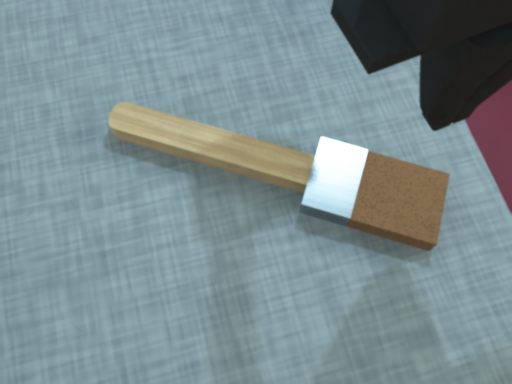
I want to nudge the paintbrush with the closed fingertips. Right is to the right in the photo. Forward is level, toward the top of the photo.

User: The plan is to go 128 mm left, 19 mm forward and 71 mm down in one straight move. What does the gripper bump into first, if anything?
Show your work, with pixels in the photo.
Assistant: Path of the gripper's tip: (445, 115) to (169, 148)
Height above the table: 72 mm to 1 mm
After 125 mm, a finger hits the paintbrush at (185, 142).
Answer: The paintbrush
